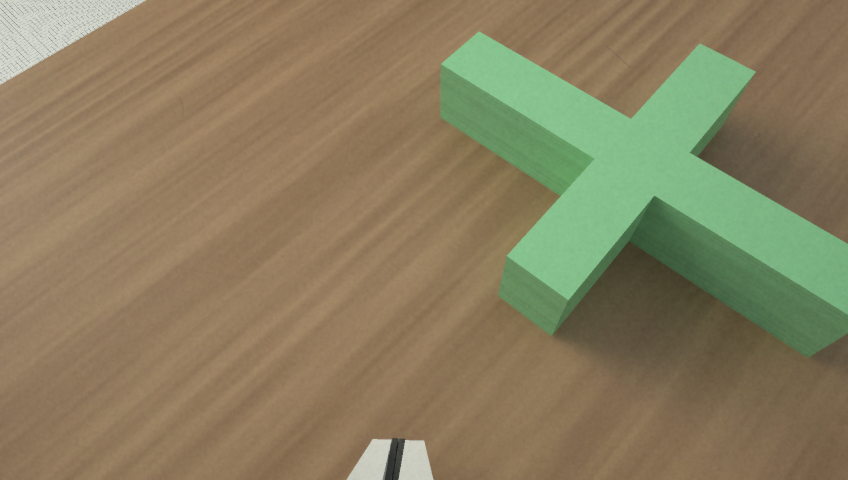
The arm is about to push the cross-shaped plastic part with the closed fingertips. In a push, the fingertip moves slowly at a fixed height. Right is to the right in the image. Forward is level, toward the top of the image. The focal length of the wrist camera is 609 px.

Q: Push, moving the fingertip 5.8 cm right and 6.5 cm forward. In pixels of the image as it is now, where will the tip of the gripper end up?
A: [594, 228]

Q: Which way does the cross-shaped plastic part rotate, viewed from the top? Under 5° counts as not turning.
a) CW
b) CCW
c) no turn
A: c

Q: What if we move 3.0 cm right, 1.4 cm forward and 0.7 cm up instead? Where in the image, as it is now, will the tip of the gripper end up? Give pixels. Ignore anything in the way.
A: [519, 391]
